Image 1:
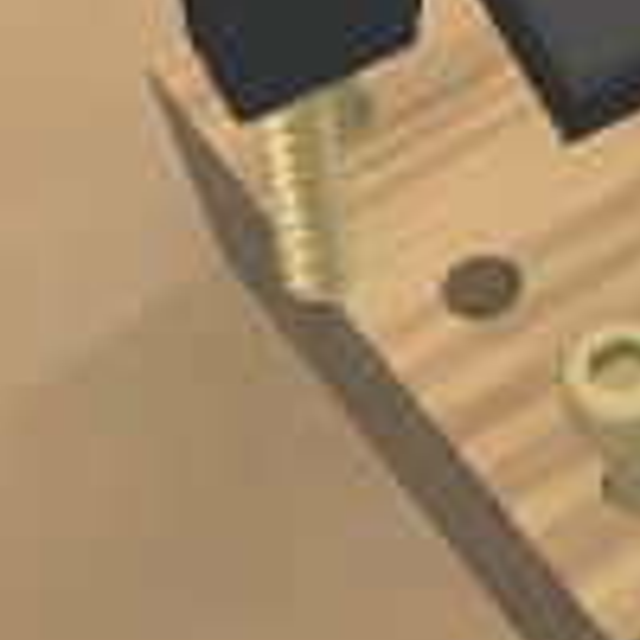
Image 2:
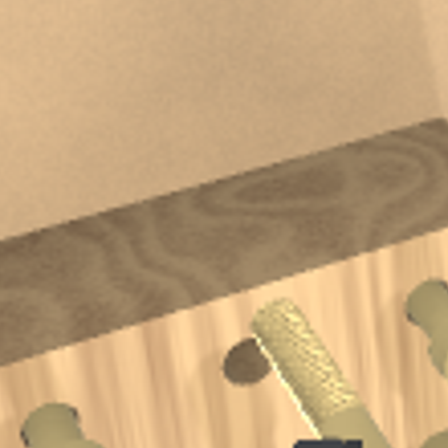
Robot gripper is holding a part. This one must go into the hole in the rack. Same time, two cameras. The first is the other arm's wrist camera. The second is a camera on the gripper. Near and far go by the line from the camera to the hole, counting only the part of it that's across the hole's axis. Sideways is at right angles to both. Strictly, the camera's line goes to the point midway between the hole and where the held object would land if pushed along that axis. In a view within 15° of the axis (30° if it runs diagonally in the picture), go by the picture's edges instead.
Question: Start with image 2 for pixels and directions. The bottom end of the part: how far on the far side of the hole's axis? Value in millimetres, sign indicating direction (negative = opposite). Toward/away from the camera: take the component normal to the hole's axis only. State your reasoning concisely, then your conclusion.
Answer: Image 2: tip at [274, 317], hole at [249, 361]
Image 1: tip at [320, 276], hole at [481, 287]
Let g be the gap along the axis, d the offset away from image 2's camera, and s the offset to the right in image 2
s ≈ 5.2 mm
In image 2 it looks -2.6 mm out along the axis: 0.62 g + 0.79 d - 0.02 s = -2.6
In image 1 it looks -11.7 mm across the axis (right is positive): 0.75 d - 0.66 s = -11.7
Solving: g = 10.0 mm, d = -11.0 mm
Answer: -11.0
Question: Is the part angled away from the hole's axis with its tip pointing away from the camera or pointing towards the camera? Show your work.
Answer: If it were straight, the part would be seen about 37° from end-on
It's seen about 46° from end-on
Its rear end leans 46 - 37 = 9° away from the camera, so its tip points towards the camera
Answer: towards
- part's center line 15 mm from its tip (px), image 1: [298, 131]
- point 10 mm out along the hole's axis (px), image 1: [460, 208]
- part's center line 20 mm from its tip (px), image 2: [348, 432]
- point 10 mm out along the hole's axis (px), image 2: [278, 405]
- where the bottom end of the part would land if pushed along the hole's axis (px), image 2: [244, 276]
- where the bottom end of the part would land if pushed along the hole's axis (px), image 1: [348, 353]
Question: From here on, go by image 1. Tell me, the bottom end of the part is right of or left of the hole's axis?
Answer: left
